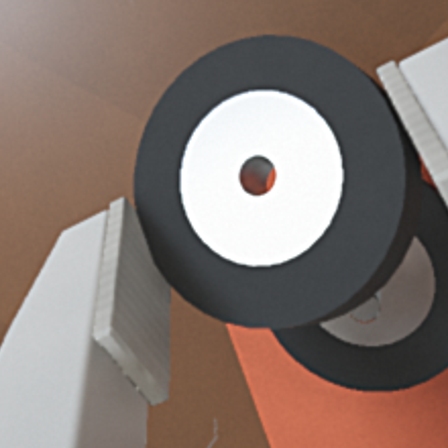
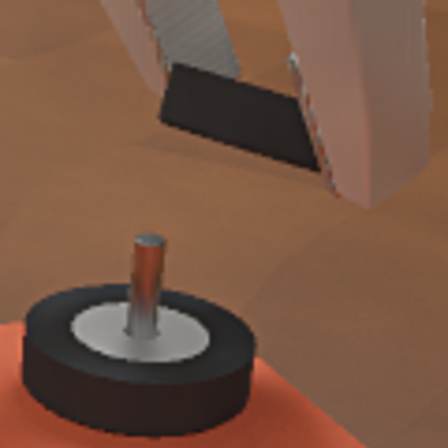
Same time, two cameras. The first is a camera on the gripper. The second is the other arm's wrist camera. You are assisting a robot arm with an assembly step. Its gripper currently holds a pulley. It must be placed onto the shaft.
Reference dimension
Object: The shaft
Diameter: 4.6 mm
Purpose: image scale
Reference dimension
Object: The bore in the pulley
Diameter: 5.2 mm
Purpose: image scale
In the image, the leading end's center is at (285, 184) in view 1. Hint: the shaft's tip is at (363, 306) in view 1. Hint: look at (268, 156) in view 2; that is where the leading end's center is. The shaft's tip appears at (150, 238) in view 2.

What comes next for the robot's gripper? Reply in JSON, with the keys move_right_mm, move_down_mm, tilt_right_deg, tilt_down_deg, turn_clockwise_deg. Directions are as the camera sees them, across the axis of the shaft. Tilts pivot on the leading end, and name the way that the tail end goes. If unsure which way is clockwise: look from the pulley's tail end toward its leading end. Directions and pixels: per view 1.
{"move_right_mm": 9.3, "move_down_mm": 17.7, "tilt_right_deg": 15, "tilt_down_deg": 13, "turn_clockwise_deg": 0}
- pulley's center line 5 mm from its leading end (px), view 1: (270, 179)
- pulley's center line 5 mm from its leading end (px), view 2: (278, 123)
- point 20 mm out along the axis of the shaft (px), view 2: (165, 105)
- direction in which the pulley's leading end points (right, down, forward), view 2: [-0.29, 0.94, 0.18]
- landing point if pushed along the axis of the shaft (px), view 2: (259, 220)
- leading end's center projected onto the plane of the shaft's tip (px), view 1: (294, 174)

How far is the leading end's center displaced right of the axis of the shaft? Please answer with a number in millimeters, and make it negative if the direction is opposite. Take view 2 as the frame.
15.6

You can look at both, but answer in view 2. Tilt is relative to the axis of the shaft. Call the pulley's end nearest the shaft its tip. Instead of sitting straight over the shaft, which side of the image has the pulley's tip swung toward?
Left

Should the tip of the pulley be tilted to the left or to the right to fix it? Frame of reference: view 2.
The tip should be tilted to the right.

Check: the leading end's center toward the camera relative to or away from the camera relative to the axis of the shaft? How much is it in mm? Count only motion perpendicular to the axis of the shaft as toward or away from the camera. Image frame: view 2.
12.6 mm away
